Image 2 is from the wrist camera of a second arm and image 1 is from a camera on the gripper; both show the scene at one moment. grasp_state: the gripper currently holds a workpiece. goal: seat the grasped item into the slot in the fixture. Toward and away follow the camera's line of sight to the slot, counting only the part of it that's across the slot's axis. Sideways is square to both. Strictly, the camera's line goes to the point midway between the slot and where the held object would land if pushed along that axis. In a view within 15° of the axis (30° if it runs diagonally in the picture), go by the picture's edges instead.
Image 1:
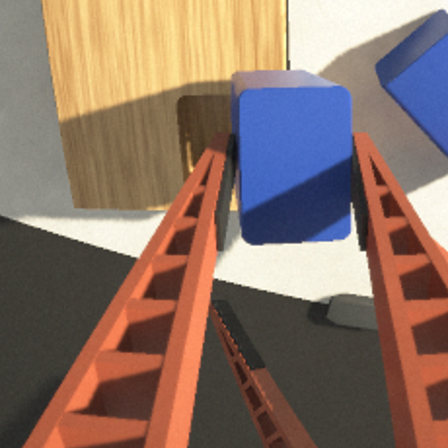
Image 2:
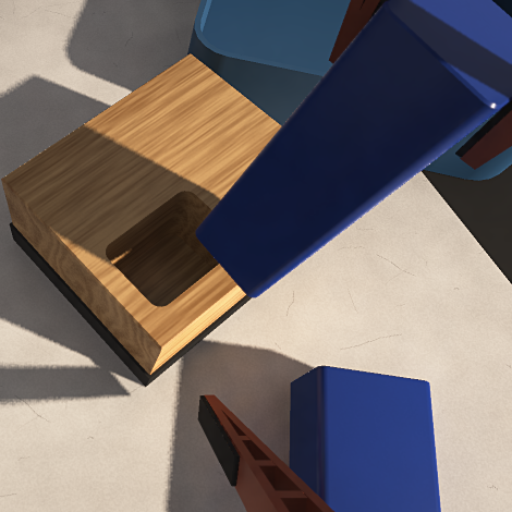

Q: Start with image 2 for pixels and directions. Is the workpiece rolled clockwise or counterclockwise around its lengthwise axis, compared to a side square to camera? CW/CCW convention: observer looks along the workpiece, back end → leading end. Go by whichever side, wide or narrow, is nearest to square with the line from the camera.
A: clockwise

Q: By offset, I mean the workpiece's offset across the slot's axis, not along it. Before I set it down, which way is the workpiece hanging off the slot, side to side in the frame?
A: Right

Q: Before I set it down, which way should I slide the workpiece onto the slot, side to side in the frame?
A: Left

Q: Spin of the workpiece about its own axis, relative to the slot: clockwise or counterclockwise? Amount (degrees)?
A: clockwise, 1°

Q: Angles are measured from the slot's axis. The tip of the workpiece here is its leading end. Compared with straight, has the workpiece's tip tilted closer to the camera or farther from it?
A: Closer to the camera.

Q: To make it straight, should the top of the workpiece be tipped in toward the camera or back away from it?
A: It should be tipped 12 degrees in toward the camera.

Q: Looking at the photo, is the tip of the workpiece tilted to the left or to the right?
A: To the left.

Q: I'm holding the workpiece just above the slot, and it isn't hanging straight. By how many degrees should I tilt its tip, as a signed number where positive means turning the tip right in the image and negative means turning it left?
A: 13°
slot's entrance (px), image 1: (219, 146)
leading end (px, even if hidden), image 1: (271, 126)
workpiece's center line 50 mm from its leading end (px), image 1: (288, 155)
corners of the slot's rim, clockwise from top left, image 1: (174, 95), (257, 94), (262, 193), (185, 193)
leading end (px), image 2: (257, 241)
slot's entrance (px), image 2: (173, 246)
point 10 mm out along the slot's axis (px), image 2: (179, 229)
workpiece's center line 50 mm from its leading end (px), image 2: (405, 102)
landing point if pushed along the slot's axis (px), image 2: (244, 262)
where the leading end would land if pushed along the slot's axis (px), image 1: (272, 110)

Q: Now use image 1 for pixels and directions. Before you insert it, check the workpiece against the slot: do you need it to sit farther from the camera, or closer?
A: Farther

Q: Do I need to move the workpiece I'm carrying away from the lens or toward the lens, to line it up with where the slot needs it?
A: I need to move it away from the lens.

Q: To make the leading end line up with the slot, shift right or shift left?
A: left
